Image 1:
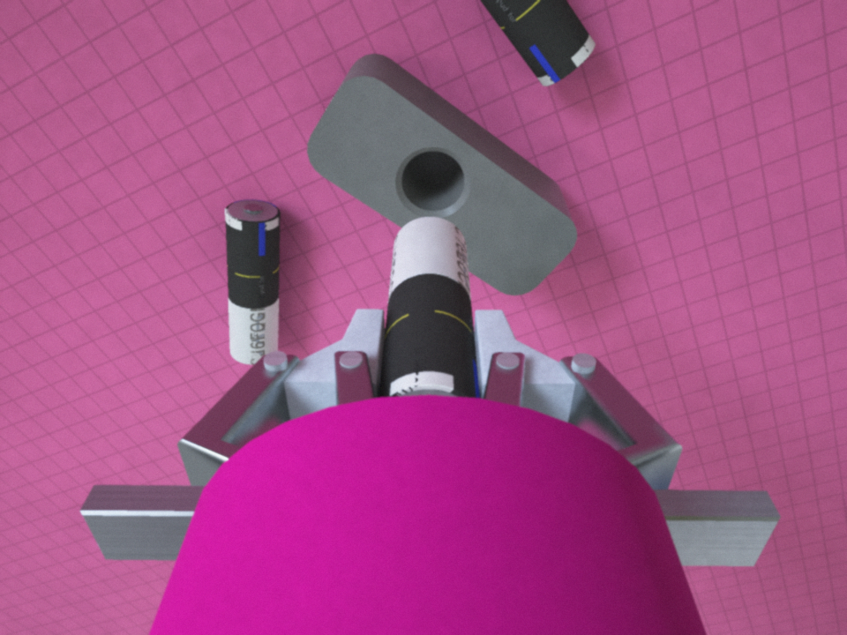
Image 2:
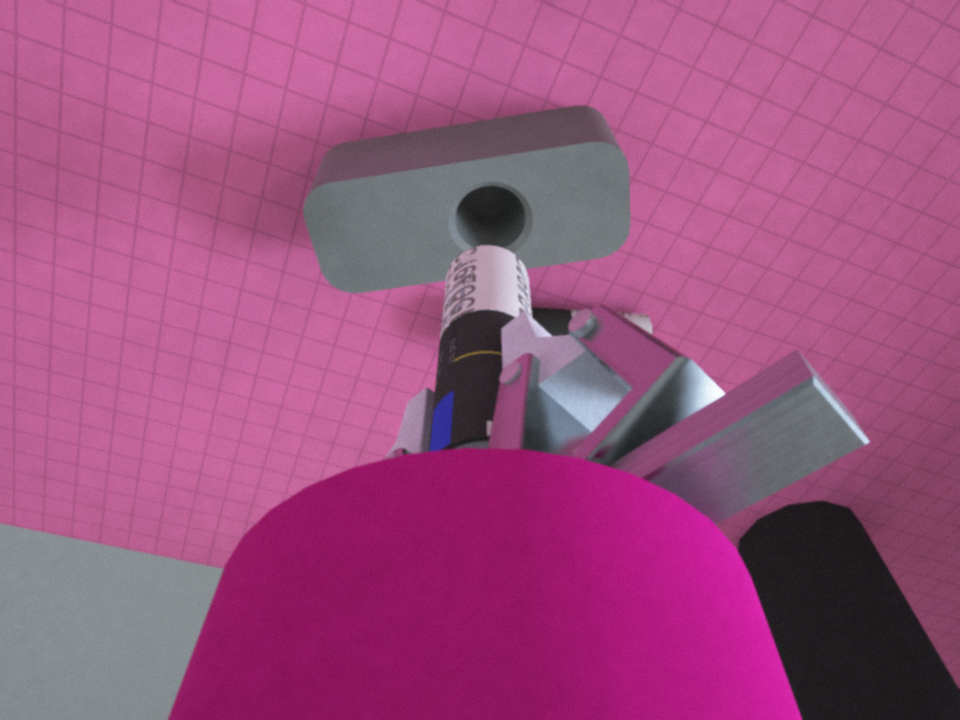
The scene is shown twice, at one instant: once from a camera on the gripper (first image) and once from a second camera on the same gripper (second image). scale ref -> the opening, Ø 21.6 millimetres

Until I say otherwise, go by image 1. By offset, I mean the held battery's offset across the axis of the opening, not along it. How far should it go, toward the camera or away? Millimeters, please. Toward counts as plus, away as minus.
+3.6 mm
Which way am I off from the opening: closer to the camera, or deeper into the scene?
Deeper into the scene.
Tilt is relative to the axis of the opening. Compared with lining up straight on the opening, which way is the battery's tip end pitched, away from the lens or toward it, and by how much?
Toward the lens, 2°
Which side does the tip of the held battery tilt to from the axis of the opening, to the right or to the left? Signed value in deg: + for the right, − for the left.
-1
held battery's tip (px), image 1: (429, 248)
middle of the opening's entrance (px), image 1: (433, 184)
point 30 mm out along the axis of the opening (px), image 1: (431, 222)
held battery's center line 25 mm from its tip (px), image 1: (429, 297)
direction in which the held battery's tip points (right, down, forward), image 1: [0.01, -0.59, 0.81]
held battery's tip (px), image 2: (487, 281)
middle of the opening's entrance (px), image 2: (490, 222)
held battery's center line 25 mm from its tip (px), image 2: (486, 336)
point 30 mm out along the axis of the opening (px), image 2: (495, 271)
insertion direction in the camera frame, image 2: [-0.03, -0.60, 0.80]
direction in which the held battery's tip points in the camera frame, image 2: [0.01, -0.59, 0.81]
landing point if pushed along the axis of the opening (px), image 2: (482, 214)
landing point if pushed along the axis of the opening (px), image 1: (432, 194)
